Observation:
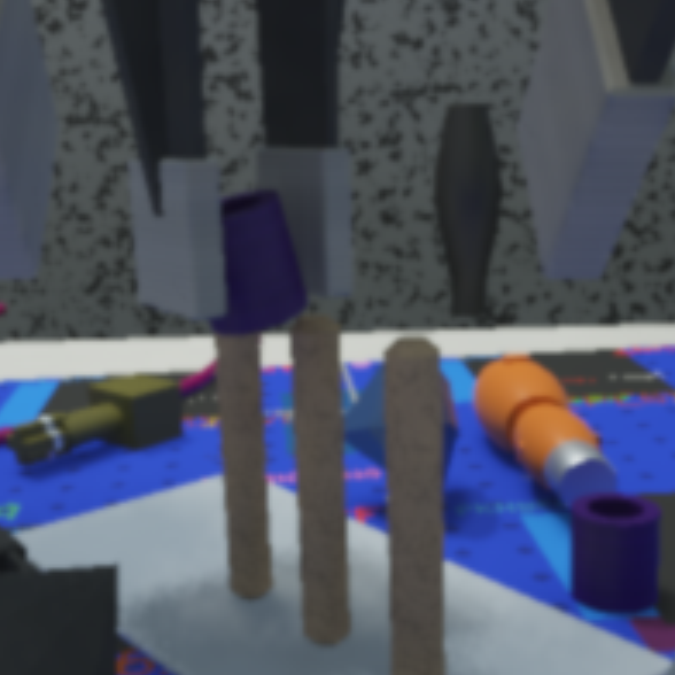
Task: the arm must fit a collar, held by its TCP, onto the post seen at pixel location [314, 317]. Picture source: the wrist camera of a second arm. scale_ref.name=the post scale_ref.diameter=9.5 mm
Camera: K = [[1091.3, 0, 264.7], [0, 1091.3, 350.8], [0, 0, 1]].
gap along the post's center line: 2.8 mm
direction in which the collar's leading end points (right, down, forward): [0.27, 0.90, 0.34]
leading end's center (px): (260,315)
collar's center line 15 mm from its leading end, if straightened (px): (255,229)

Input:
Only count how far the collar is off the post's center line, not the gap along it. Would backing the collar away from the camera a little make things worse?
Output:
No

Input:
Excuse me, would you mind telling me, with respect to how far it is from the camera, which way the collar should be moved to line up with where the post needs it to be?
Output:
Farther from the camera

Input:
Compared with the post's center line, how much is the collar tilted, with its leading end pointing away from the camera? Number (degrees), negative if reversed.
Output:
7
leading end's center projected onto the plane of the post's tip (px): (261,330)

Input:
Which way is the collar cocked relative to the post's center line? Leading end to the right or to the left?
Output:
right
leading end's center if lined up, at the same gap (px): (313,302)
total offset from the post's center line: 13.4 mm
